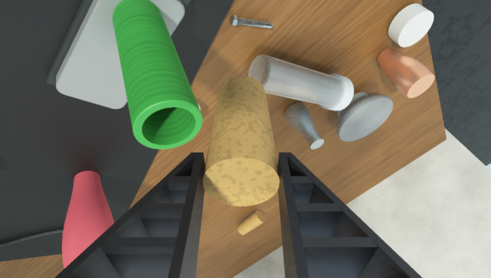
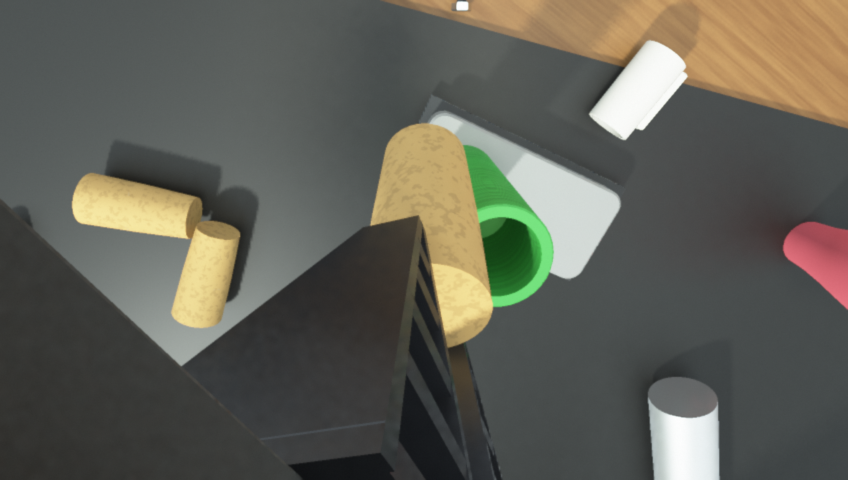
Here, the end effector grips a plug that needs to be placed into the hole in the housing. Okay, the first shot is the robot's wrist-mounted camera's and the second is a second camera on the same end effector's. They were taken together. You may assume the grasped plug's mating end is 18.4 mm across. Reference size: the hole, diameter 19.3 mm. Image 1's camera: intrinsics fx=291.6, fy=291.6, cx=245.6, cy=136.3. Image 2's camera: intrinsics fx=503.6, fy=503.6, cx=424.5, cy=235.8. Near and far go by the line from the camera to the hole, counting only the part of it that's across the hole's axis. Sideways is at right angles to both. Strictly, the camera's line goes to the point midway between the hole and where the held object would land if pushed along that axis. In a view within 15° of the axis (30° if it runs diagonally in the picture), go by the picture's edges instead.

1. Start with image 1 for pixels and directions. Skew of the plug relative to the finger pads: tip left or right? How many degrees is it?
0°
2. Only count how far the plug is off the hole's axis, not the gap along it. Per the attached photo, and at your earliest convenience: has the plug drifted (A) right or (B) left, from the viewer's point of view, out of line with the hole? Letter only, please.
A
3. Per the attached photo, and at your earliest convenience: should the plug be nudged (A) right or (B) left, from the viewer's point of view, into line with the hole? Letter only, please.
B
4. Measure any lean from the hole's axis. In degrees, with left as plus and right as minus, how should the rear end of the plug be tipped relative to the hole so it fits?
-19°
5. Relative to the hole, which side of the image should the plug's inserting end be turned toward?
Left
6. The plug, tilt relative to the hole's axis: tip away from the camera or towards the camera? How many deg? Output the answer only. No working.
Away, 13°
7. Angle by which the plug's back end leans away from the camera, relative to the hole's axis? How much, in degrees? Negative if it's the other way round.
-13
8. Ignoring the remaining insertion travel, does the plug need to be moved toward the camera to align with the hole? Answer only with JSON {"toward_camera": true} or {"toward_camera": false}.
{"toward_camera": false}
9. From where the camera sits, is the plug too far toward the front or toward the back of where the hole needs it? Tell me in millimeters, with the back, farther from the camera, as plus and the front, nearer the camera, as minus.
-4.3 mm
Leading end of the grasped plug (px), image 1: (242, 96)
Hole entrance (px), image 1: (169, 127)
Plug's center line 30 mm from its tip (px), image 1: (241, 157)
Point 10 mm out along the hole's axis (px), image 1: (175, 147)
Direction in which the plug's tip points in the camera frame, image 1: [0.00, -0.67, 0.74]
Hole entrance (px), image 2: (499, 257)
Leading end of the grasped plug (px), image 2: (425, 159)
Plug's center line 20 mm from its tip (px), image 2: (425, 223)
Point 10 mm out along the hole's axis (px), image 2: (507, 276)
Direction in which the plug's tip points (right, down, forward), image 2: [0.00, -0.67, 0.74]
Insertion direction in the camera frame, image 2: [-0.03, -0.34, 0.94]
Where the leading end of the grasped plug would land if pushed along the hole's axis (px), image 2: (424, 156)
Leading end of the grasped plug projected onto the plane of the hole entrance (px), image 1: (239, 90)
